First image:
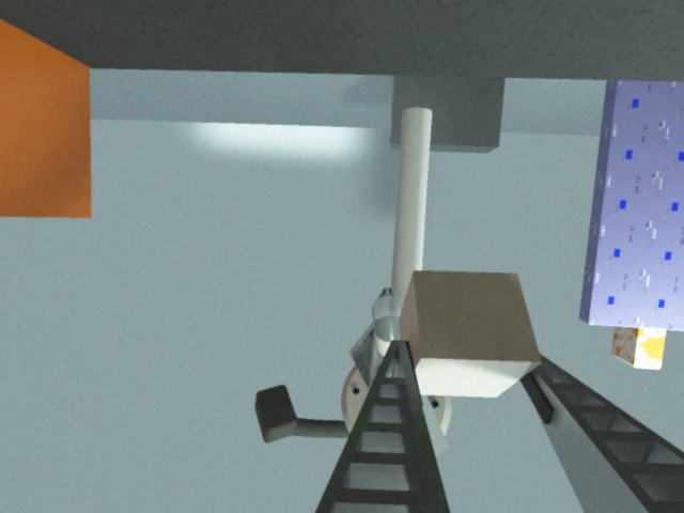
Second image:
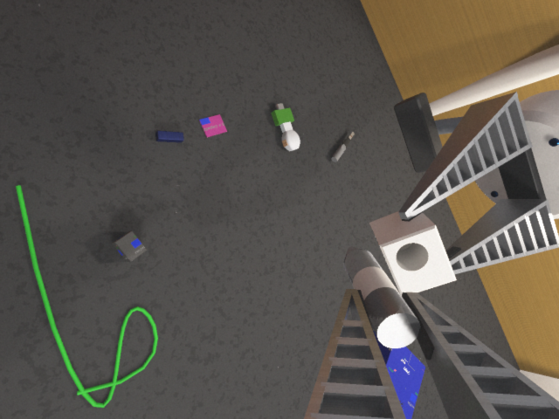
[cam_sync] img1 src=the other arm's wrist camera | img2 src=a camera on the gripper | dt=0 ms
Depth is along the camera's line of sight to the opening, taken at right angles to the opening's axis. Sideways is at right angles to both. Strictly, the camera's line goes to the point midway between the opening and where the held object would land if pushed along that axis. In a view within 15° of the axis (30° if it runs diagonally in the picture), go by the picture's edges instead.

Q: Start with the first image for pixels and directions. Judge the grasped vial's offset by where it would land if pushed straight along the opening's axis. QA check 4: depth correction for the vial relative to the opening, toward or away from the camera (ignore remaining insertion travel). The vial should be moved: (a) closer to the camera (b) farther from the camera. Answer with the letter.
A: a
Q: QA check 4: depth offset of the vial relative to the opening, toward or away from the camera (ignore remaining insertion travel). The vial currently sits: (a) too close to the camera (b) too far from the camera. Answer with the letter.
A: b
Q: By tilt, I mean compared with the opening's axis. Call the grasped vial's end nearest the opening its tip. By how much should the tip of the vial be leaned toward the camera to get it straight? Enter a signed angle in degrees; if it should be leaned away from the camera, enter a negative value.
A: 5°
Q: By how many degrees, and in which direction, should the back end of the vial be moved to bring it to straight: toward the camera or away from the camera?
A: 5°, away from the camera
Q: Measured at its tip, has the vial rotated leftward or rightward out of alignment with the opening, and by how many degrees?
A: Leftward, 10°
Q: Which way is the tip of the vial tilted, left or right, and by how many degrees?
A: Left, 10 degrees
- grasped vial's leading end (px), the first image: x=387, y=290
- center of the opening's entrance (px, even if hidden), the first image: x=430, y=352
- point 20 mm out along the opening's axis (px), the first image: x=421, y=369
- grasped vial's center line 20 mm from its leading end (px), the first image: x=388, y=317
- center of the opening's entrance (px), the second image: x=412, y=257
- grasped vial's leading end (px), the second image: x=351, y=249
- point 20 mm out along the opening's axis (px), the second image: x=424, y=276
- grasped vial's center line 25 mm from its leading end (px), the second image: x=366, y=275
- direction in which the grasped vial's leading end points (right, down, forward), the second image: [-0.05, -0.34, 0.94]
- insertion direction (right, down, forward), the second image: [0.14, -0.28, 0.95]
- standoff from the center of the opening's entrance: 1 mm
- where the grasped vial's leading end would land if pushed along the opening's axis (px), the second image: x=351, y=249
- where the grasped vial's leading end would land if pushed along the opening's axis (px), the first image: x=387, y=290
